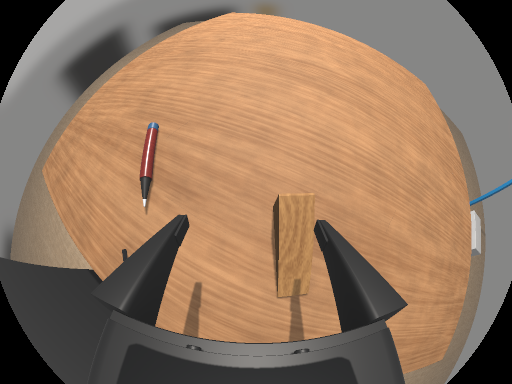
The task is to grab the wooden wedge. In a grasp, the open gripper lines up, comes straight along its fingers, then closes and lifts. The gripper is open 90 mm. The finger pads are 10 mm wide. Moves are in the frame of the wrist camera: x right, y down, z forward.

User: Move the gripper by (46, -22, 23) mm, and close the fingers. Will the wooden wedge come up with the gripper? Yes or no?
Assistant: No

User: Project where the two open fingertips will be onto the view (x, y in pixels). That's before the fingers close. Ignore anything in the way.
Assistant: (253, 189) and (351, 193)

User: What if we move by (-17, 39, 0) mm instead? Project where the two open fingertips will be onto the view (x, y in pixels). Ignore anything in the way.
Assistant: (173, 266) and (289, 274)

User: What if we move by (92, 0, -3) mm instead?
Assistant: (320, 221) and (403, 217)

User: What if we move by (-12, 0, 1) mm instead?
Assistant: (174, 219) and (298, 225)
